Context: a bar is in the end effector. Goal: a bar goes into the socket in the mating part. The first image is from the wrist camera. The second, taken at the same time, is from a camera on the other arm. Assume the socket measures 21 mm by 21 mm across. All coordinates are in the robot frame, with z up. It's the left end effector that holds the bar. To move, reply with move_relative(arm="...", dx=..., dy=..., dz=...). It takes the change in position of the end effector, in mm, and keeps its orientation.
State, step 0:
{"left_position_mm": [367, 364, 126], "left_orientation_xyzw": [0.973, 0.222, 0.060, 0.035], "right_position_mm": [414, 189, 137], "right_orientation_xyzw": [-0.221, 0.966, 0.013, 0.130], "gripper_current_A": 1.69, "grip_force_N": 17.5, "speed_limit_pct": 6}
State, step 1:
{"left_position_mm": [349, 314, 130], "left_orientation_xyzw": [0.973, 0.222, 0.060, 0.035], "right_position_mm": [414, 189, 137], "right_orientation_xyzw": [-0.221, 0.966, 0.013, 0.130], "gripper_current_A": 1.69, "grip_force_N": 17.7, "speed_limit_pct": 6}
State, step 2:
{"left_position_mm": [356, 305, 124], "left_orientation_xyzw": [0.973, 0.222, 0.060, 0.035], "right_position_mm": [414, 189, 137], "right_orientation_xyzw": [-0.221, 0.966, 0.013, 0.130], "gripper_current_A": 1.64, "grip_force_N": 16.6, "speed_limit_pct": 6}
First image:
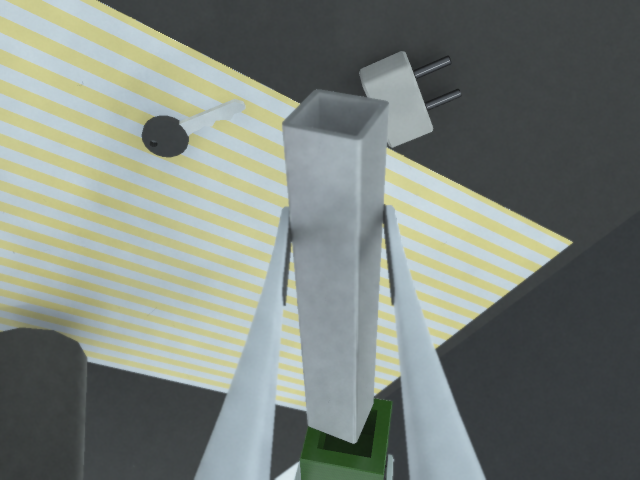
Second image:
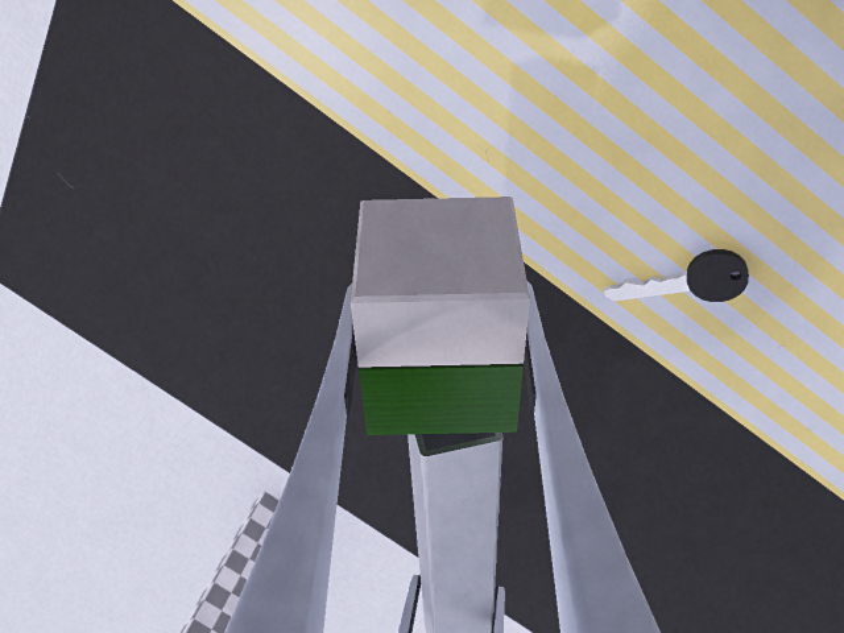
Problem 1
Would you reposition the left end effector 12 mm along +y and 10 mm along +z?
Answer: move_relative(arm="left", dx=0, dy=12, dz=10)
